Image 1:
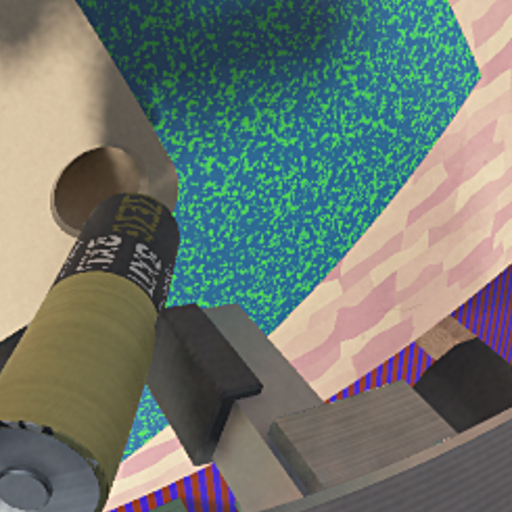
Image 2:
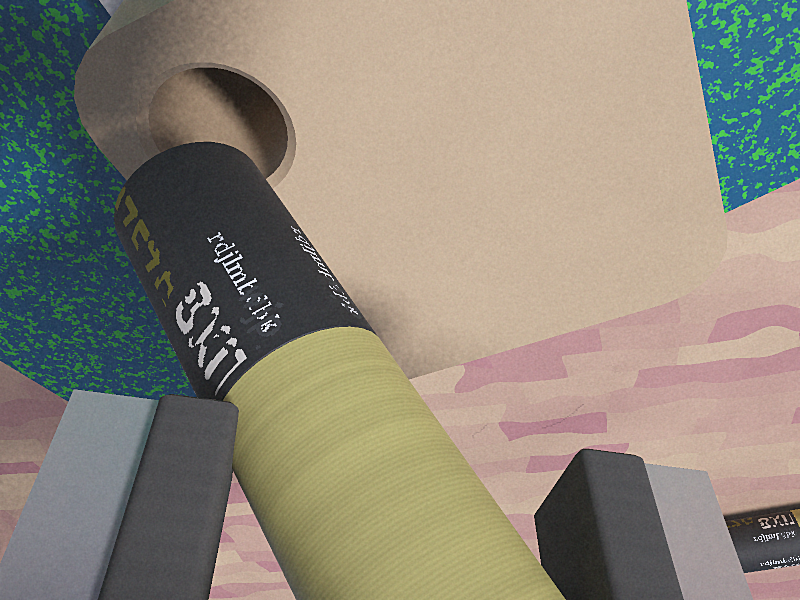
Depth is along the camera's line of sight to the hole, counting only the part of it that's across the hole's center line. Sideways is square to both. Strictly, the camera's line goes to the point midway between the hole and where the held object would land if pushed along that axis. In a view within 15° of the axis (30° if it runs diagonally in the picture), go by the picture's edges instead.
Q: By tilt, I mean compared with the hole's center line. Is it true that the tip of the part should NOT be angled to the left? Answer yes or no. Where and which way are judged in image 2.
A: yes

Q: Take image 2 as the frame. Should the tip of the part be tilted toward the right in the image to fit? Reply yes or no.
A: yes

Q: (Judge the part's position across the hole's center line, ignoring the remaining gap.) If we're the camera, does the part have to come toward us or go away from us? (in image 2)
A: away from us

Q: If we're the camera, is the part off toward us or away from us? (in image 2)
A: toward us

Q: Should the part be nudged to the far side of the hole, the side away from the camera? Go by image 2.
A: Yes
